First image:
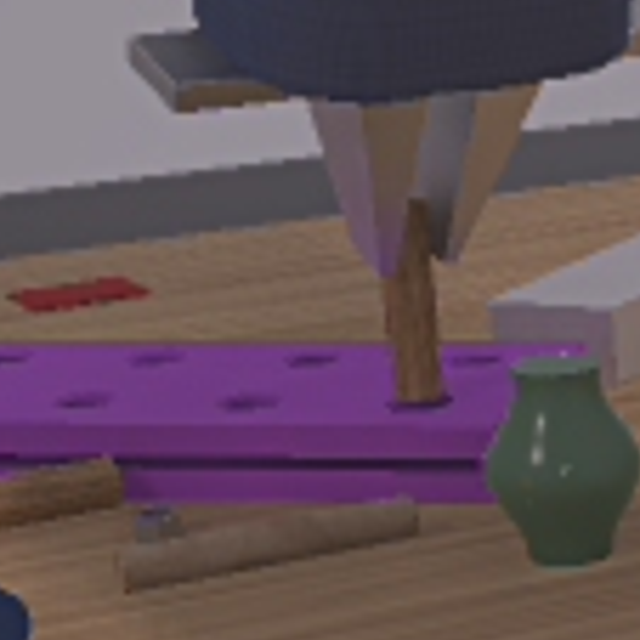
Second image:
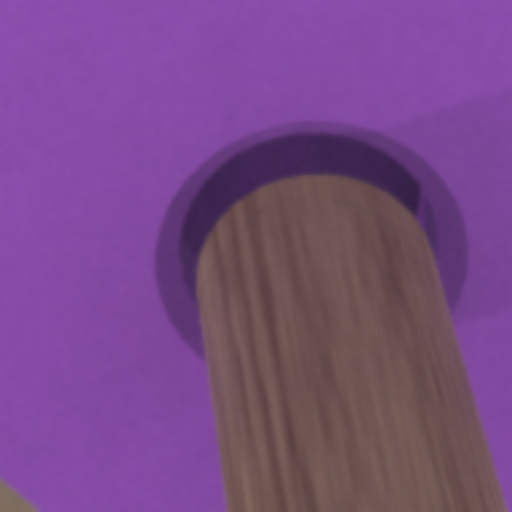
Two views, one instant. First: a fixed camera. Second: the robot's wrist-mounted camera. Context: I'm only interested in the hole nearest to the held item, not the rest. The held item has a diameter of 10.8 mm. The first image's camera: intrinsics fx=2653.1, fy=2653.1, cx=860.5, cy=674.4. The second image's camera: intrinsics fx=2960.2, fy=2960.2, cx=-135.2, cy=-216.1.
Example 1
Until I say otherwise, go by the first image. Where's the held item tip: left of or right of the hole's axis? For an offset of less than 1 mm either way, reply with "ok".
ok
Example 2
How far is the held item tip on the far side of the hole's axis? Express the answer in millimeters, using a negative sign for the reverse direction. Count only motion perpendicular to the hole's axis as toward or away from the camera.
0.0
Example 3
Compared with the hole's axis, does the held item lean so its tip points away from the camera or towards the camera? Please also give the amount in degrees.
0°
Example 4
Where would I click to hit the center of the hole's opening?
(419, 402)
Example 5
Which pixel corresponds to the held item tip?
(419, 394)
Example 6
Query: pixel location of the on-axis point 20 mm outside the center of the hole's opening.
(410, 309)
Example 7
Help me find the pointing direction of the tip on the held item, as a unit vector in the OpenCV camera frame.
[0.04, 0.93, 0.35]
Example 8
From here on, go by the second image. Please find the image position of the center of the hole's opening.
(311, 260)
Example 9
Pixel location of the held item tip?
(315, 280)
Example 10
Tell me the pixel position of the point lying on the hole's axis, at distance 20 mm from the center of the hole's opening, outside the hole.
(364, 511)
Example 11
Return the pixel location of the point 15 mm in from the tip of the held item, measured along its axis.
(354, 465)
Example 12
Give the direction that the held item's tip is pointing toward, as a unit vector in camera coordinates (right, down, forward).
[0.04, -0.35, 0.94]
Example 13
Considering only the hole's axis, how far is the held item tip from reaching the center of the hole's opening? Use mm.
1.8 mm
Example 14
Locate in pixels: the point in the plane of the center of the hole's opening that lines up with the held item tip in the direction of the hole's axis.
(311, 260)
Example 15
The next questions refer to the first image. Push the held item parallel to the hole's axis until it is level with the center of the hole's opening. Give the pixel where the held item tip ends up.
(419, 402)
